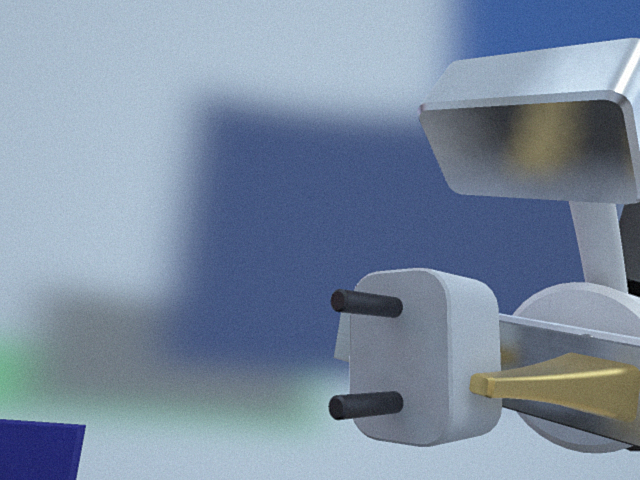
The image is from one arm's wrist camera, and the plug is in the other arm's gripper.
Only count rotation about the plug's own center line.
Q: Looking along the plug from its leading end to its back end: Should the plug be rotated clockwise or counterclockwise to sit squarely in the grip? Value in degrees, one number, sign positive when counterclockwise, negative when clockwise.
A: -10.8
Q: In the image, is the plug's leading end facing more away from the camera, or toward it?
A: toward
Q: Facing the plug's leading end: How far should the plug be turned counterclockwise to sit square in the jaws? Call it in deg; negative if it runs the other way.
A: -10.8
